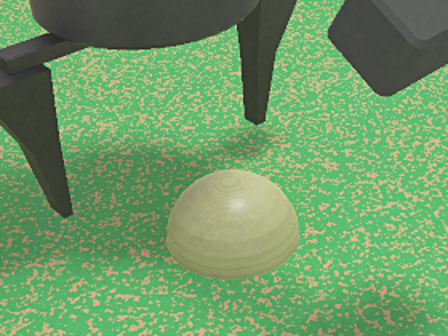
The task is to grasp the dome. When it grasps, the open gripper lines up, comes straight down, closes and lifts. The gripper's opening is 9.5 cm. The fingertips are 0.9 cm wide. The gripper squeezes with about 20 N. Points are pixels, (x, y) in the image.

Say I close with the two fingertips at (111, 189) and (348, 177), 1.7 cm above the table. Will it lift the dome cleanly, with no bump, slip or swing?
No
